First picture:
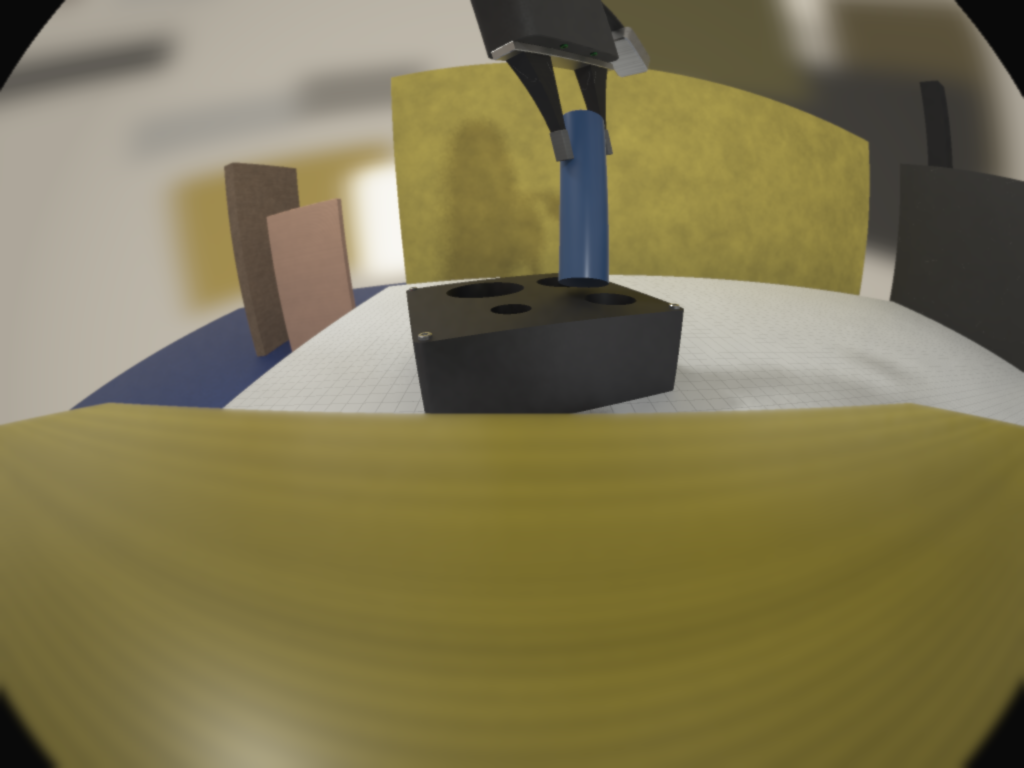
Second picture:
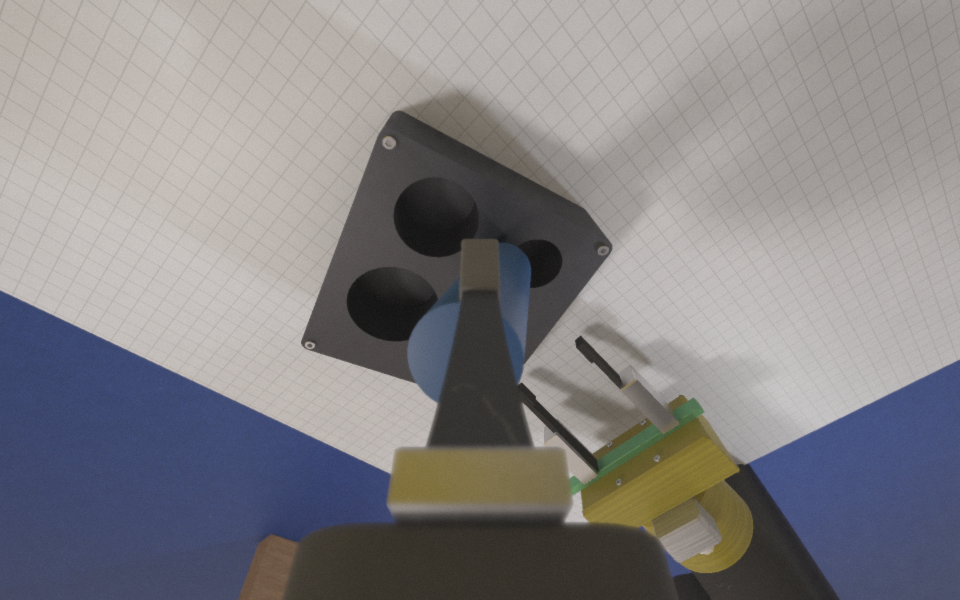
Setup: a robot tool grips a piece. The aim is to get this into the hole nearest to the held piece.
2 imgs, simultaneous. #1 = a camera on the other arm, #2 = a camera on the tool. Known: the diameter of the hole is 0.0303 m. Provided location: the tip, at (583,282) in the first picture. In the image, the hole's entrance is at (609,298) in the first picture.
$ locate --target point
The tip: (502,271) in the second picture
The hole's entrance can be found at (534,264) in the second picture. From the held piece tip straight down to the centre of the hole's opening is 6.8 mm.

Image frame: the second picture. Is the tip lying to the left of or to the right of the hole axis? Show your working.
Tip at (502,271), hole at (534,264)
Gap along the axis ≈ 6.8 mm
Pushed straight in, it lands at (500,264)
Its miss has a component of 32.5 px to the left
Scale that way ≈ 1.85 px/mm
Offset = 32.5 / 1.85 = 17.6 mm
=> left
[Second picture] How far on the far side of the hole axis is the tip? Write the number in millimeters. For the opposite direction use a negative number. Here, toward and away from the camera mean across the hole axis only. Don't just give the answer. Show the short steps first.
The second picture: tip at (502,271), hole at (534,264)
The first picture: tip at (583,282), hole at (609,298)
Let g be the gap along the axis, d the offset away from the second picture's camera, and s the offset to the right in the second picture
s ≈ -17.6 mm
In the second picture it looks -2.8 mm out along the axis: 0.52 g + 0.85 d + 0.07 s = -2.8
In the first picture it looks 8.7 mm out along the axis: 0.98 g - 0.21 d - 0.05 s = 8.7
Solving: g = 6.7 mm, d = -5.9 mm
=> -5.9
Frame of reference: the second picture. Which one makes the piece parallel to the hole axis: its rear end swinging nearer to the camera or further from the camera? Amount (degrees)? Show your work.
Tip at (502,271)
10 mm back along its center line: (500,274)
If it were straight, that would be at (504,280)
The difference has a component of 6.1 px nearer to the camera
At about 1.68 px/mm, that's 6.1 / 1.68 = 3.6 mm
Its rear end leans asin(3.6 / 10) = 21° that way, so its tip points further from the camera
=> further, 21°
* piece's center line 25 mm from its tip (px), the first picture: (584,243)
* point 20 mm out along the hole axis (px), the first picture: (610,263)
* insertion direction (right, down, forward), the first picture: [0.05, 0.89, 0.45]
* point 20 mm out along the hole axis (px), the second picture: (542,283)
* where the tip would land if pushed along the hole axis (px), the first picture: (583,293)
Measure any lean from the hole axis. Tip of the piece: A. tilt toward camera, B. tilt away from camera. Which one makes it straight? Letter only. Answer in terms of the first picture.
B
